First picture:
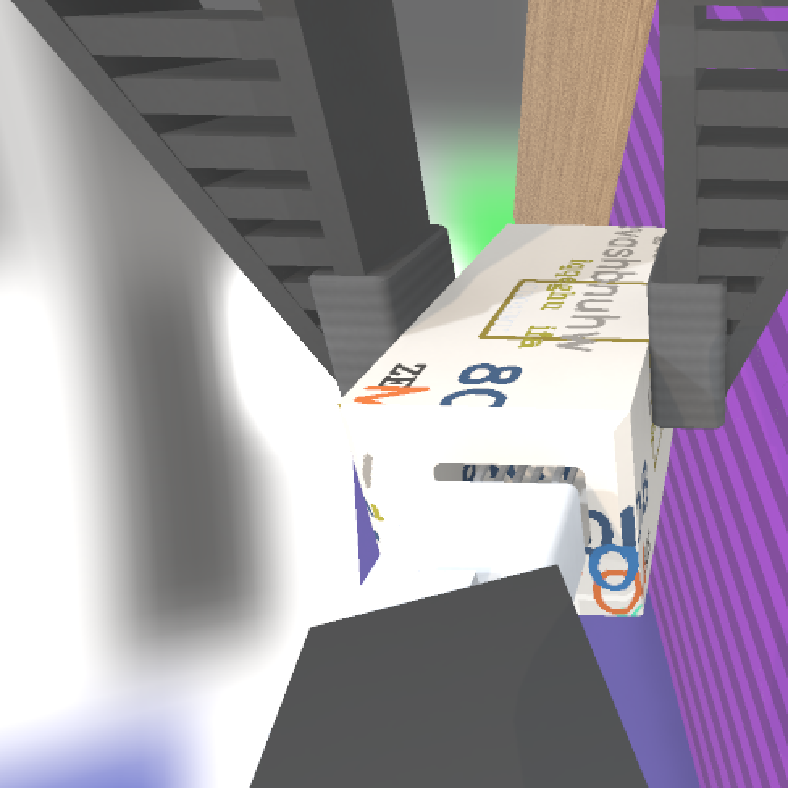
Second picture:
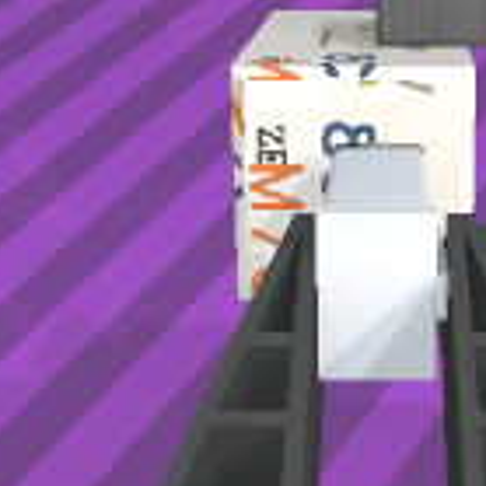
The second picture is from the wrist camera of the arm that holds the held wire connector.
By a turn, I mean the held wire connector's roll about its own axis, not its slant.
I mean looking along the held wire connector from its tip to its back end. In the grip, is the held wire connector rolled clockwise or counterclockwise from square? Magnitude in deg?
0 degrees
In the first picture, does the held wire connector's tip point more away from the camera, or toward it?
Away
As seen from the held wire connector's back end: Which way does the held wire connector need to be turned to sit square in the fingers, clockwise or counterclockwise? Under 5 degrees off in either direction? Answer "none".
none
